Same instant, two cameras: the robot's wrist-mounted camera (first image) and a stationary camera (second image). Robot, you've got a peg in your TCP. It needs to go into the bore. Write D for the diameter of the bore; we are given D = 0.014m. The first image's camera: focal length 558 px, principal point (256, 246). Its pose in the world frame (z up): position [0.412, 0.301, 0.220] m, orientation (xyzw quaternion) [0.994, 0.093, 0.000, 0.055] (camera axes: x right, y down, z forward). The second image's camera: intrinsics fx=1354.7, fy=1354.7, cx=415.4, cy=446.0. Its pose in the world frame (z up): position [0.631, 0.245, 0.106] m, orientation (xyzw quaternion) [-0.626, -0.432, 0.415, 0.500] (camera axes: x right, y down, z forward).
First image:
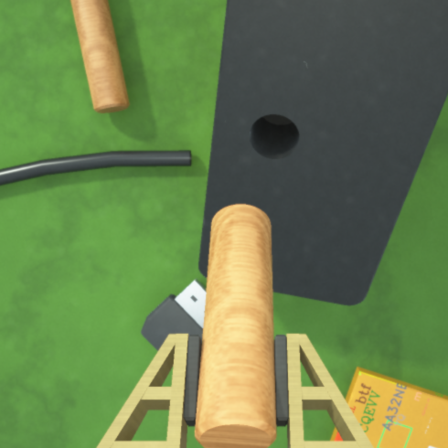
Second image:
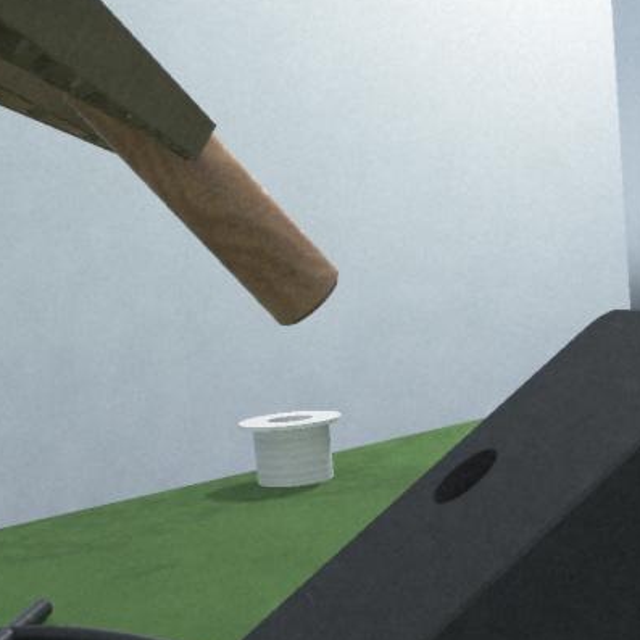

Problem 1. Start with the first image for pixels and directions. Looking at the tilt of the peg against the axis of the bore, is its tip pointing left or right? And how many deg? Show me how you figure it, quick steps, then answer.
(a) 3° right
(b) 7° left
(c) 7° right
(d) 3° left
Tip at (241, 223)
50 mm back along its center line: (235, 437)
If it were straight, that would be at (198, 421)
The difference has a component of 39.6 px right
At about 6.31 px/mm, that's 39.6 / 6.31 = 6.3 mm
Its tail end leans asin(6.3 / 50) = 7° that way, so its tip points left
Final answer: b
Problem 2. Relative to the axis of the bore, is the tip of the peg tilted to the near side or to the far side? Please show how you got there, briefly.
If it were straight, the peg would be seen about 39° from end-on
It's seen about 44° from end-on
Its tail end leans 44 - 39 = 5° to the far side, so its tip points to the near side
Final answer: near side
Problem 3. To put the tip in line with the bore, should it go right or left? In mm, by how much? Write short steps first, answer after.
Tip at (241, 223), bore at (274, 137)
Gap along the axis ≈ 39.6 mm
Pushed straight in, it lands at (260, 135)
Its miss has a component of 14.1 px left
Scale that way ≈ 3.61 px/mm
Offset = 14.1 / 3.61 = 3.9 mm
Final answer: right, 3.9 mm
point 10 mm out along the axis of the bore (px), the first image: (271, 156)
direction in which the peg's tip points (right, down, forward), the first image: [0.00, -0.72, 0.70]
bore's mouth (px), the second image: (464, 476)
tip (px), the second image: (311, 300)
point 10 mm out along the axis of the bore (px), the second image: (429, 433)
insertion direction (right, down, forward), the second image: [0.62, 0.74, 0.28]
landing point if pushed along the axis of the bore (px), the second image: (456, 474)
